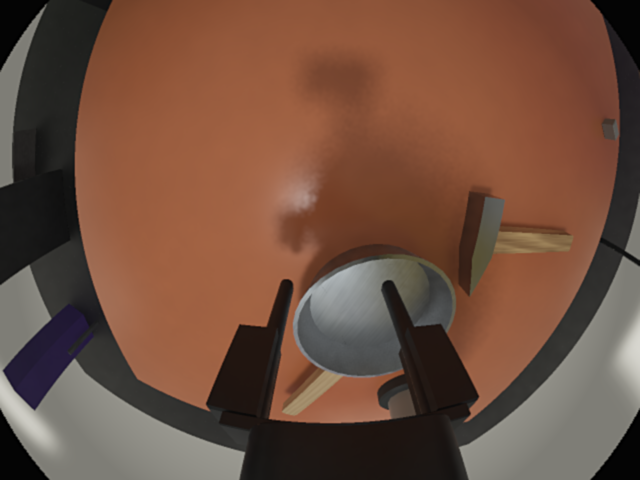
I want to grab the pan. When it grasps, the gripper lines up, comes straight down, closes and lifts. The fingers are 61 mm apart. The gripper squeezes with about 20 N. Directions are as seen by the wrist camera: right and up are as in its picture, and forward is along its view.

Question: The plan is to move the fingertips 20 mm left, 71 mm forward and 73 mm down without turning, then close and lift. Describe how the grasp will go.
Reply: It swings in the fingers, since they grip too far from its center of mass.

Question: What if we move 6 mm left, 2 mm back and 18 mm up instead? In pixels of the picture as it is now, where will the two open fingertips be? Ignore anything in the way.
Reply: (284, 260) and (373, 261)

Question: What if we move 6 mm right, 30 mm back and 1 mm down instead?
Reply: (298, 297) and (404, 297)

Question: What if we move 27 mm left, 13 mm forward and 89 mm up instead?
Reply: (262, 166) and (340, 165)

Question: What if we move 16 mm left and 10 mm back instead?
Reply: (267, 288) and (361, 290)
